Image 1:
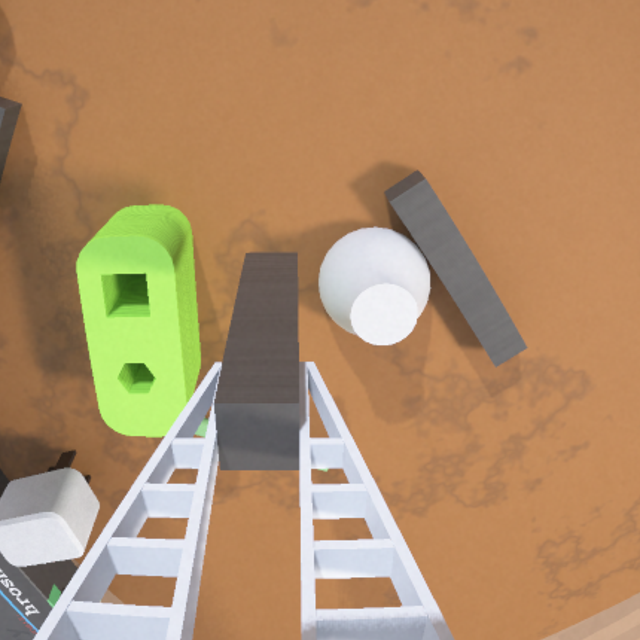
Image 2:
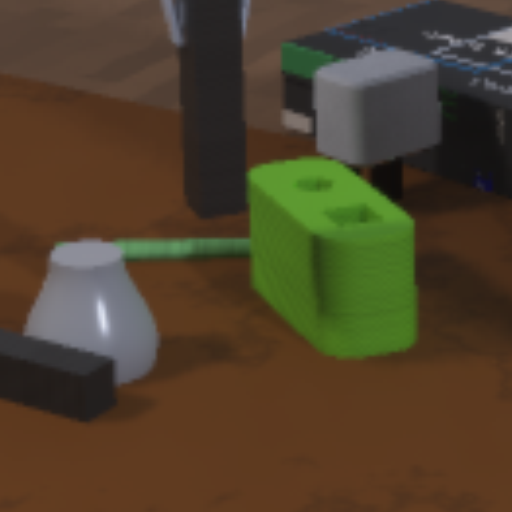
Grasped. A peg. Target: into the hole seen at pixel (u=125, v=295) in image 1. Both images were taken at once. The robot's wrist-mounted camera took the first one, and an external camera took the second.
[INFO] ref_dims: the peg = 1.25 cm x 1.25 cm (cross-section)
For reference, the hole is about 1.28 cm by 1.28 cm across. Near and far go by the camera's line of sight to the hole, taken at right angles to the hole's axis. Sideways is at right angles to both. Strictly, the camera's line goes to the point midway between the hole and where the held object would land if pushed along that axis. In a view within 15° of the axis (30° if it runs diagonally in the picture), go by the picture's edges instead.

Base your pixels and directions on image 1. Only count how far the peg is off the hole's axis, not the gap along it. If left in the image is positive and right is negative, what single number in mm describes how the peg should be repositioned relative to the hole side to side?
+33.6 mm
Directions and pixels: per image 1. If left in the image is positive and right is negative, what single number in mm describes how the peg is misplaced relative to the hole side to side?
-33.6 mm
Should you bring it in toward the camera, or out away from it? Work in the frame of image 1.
Out away from it
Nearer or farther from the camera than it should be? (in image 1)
nearer
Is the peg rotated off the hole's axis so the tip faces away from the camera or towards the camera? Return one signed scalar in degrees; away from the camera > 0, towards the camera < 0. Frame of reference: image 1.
0
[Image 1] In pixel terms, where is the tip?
[272, 276]
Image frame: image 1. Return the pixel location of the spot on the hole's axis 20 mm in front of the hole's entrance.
[106, 327]
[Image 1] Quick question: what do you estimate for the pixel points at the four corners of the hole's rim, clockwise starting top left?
[100, 274], [146, 273], [150, 316], [106, 317]
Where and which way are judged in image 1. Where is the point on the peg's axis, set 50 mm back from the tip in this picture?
[262, 381]
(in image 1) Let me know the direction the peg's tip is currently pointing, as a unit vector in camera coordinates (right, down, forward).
[0.00, -0.48, 0.88]
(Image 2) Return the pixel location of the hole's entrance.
[351, 215]
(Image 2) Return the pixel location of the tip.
[216, 207]
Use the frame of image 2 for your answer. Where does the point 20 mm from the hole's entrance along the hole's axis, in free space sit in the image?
[349, 142]
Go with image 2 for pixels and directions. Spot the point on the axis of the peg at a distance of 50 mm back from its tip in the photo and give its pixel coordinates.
[208, 17]
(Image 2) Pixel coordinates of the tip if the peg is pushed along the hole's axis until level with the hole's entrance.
[218, 249]
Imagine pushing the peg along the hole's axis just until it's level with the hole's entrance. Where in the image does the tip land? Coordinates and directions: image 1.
[273, 261]
